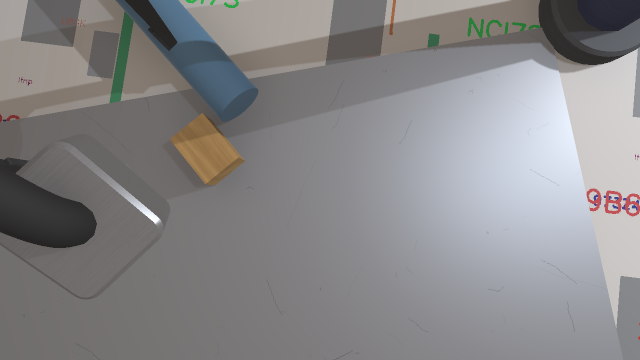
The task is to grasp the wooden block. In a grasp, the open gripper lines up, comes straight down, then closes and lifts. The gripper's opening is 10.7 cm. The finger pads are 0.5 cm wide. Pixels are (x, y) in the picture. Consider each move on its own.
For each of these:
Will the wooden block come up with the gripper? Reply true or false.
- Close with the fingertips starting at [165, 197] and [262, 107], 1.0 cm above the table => true
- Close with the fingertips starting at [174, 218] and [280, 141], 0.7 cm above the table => false
